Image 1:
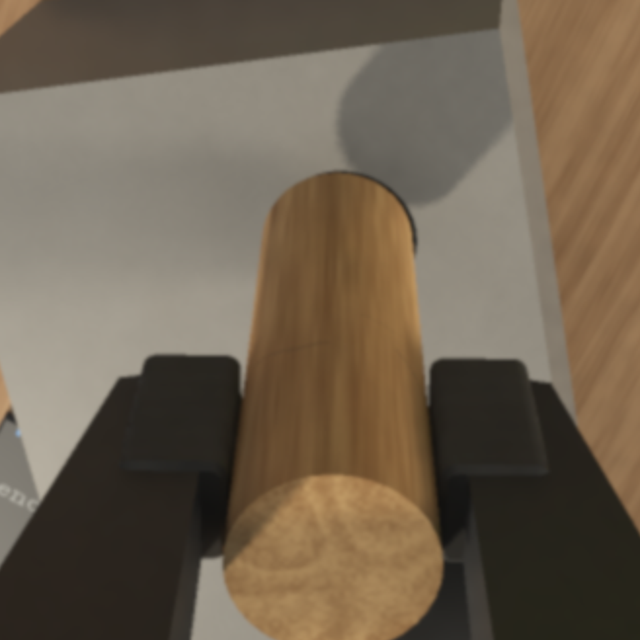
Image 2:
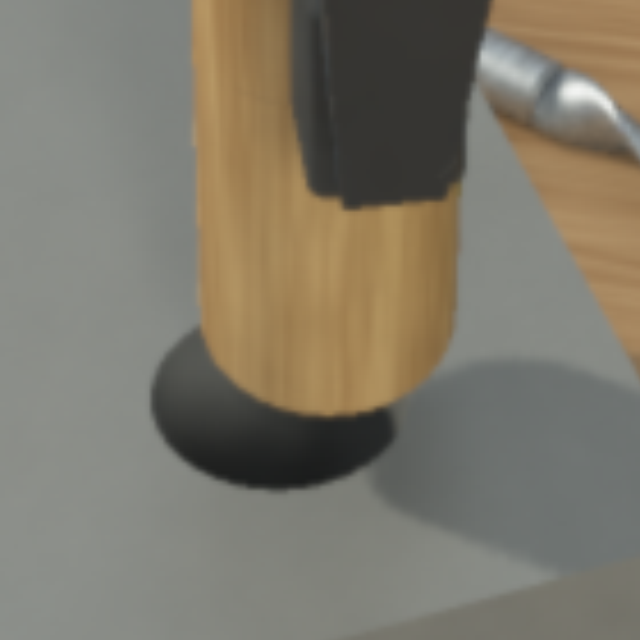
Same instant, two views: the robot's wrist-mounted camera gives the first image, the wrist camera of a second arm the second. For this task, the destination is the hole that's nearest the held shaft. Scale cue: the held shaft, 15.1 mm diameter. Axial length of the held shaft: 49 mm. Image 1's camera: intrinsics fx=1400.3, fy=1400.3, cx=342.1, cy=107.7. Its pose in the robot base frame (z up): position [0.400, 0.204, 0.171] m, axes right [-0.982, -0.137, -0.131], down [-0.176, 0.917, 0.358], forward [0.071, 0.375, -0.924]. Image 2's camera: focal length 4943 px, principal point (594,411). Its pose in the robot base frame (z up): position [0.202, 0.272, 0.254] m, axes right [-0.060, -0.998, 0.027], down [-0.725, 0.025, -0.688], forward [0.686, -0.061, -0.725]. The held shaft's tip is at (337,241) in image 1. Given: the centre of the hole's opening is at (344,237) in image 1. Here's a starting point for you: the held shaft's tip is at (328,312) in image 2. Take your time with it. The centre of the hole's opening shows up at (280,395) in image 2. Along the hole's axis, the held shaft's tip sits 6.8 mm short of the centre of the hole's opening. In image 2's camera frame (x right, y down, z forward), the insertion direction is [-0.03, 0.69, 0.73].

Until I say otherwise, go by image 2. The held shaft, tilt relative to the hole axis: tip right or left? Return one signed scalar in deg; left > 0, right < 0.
+1
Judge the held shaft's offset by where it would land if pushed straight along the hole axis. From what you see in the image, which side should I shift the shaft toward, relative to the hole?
The left
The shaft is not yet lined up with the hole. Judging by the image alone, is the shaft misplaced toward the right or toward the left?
Toward the right
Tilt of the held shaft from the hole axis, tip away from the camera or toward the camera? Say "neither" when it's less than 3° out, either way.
Away
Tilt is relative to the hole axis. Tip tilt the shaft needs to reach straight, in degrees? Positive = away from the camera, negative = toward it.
-7°
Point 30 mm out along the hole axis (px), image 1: (299,391)
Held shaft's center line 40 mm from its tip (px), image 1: (333,485)
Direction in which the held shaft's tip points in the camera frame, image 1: [0.00, -0.37, 0.93]
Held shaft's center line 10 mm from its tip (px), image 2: (328,206)
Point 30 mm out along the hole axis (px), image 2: (270,24)
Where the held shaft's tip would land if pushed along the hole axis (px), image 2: (329,390)
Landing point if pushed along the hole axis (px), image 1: (345,212)
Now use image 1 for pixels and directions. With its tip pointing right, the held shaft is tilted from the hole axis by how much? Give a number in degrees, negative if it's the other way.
-7
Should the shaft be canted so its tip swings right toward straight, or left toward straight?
Right
